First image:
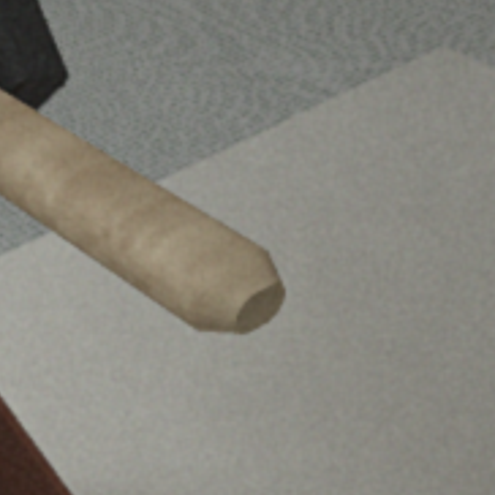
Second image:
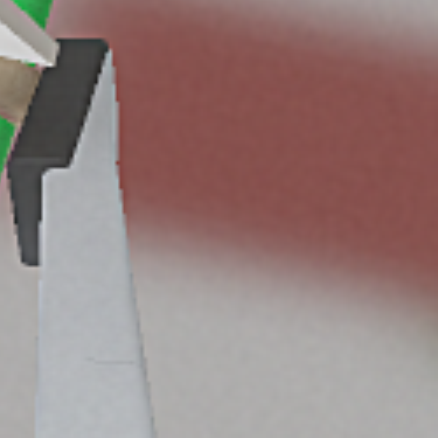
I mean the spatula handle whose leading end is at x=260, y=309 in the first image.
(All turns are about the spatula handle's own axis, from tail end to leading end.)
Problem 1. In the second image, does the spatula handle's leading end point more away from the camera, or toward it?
Away
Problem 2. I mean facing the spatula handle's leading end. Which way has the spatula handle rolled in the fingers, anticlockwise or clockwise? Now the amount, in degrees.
Anticlockwise, 12 degrees
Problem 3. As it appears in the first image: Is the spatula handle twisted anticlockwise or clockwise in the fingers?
Anticlockwise
